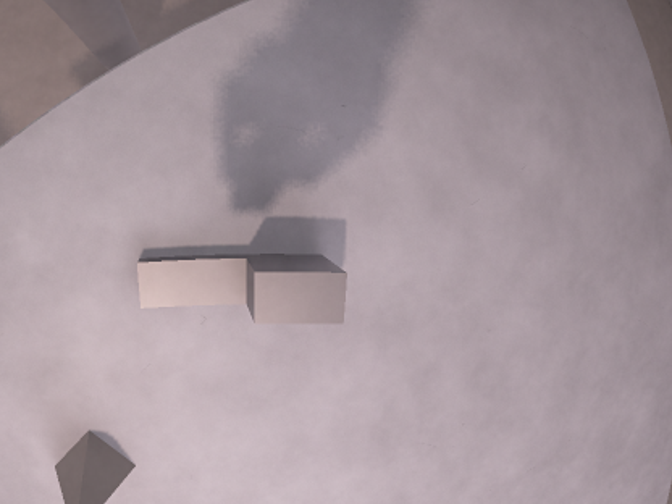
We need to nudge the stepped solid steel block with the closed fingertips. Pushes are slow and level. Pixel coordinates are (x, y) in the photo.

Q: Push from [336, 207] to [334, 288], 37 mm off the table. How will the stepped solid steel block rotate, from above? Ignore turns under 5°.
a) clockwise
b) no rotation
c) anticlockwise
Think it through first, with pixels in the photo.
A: In the photo, it goes mostly down.
The center of mass is at [265, 284]. Projected to the push's height, it's at [268, 289].
The push's line passes right of the center of mass.
Pushing down, right of the center of mass, turns it clockwise.
Answer: a
